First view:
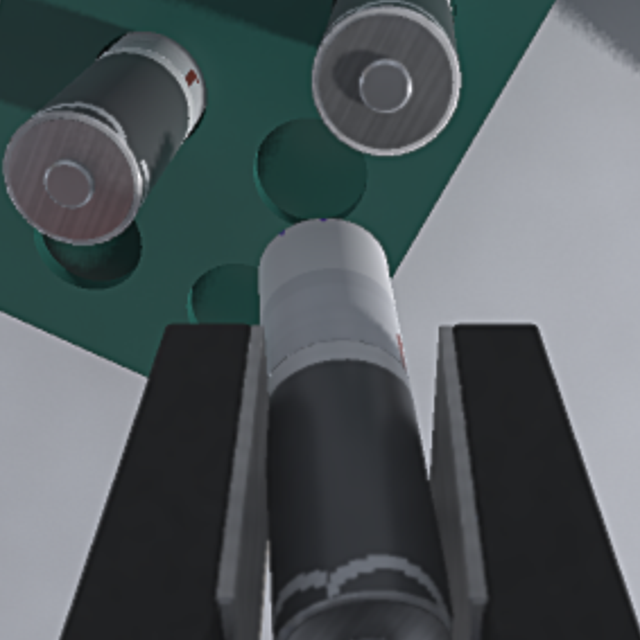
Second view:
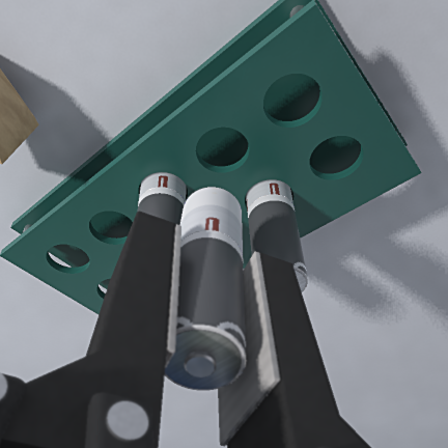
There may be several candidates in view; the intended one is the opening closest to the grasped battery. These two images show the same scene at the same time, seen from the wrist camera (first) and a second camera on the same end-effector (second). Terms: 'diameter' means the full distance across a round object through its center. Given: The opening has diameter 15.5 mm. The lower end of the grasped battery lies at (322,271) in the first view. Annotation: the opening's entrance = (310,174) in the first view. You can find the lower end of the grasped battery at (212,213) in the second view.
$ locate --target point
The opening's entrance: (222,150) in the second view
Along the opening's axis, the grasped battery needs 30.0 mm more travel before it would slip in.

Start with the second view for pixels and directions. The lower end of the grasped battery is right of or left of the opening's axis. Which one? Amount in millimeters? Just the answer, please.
3.3 mm left

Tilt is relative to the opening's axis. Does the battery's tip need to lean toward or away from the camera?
It needs to lean toward the camera.

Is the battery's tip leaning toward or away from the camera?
It's leaning away from the camera.

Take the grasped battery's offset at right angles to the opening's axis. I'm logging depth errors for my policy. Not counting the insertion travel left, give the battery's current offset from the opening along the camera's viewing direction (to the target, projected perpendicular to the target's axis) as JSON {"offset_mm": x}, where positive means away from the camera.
{"offset_mm": -2.6}

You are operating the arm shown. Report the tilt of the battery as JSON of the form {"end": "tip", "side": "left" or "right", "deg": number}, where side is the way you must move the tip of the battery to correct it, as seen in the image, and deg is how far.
{"end": "tip", "side": "left", "deg": 2}

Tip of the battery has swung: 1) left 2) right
2
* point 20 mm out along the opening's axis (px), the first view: (295,229)
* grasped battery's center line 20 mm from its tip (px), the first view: (336,390)
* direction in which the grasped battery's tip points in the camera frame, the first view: [-0.09, -0.67, 0.74]
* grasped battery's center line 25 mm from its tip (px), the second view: (207,271)
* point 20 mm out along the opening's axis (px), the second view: (224,195)
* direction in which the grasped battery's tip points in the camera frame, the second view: [0.06, -0.55, 0.83]
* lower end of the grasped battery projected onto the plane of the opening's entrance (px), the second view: (210,143)
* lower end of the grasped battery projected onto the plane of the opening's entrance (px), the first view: (340,181)
